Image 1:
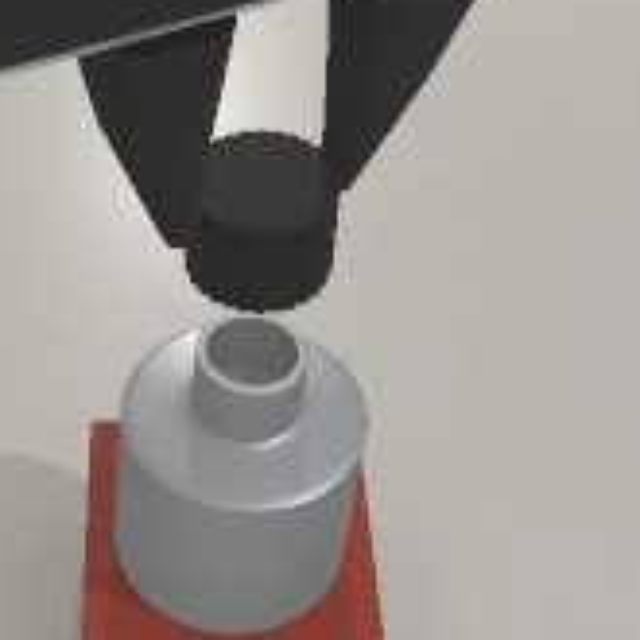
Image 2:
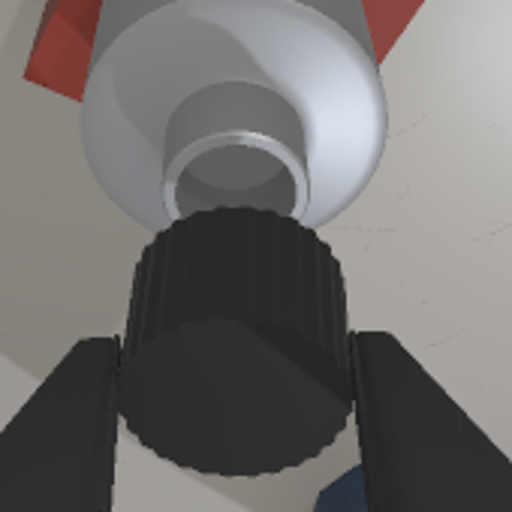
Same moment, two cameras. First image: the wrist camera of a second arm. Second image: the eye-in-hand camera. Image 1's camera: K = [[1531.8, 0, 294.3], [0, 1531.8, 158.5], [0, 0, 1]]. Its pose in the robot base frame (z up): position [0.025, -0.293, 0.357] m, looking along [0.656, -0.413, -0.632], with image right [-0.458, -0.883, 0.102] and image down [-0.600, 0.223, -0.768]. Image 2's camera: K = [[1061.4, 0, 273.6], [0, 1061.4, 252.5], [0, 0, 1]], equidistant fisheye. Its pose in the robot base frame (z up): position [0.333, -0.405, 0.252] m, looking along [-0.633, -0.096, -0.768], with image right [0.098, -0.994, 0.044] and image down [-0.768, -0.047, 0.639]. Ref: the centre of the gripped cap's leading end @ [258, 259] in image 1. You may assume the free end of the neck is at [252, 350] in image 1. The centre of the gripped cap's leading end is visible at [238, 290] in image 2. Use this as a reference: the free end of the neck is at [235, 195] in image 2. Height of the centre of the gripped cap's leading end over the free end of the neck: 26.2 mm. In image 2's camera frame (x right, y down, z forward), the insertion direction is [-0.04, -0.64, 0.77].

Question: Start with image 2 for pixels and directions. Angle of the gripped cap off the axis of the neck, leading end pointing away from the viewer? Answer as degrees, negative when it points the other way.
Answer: +0.2
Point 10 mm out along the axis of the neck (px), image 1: [256, 319]
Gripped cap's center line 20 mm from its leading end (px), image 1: [262, 189]
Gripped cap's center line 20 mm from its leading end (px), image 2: [234, 388]
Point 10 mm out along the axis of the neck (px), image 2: [236, 232]
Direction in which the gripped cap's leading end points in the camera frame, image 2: [0.00, -0.64, 0.77]
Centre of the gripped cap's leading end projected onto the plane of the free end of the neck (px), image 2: [236, 186]
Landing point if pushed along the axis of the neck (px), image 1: [248, 345]
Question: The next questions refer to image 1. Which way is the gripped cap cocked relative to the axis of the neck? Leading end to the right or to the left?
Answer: Right
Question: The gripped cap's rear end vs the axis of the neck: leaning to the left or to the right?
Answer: Left
